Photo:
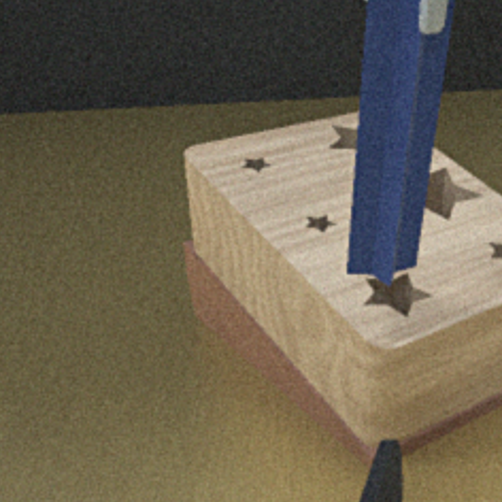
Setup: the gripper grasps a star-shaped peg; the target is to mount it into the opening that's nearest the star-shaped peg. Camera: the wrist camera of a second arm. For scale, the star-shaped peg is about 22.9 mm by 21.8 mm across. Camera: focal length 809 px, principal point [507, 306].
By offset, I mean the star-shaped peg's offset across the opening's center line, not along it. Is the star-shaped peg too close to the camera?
Yes.
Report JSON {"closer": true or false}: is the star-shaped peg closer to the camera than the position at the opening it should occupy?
{"closer": true}
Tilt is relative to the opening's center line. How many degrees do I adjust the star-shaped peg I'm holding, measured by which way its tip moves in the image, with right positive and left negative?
2.2°
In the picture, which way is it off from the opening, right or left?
left
